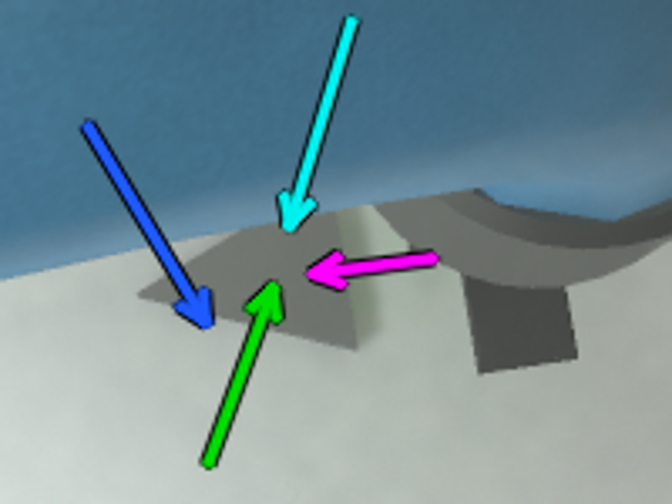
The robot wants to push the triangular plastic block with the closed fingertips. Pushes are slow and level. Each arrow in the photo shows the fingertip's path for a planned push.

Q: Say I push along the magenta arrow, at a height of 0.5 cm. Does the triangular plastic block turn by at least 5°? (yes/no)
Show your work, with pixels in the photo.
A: The push goes from [432, 258] to [313, 273].
In the photo, it goes mostly left.
The center of mass is at [275, 274].
The push's line passes through the center of mass.
Pushing left, through the center of mass, slides it with almost no turn.
Answer: no
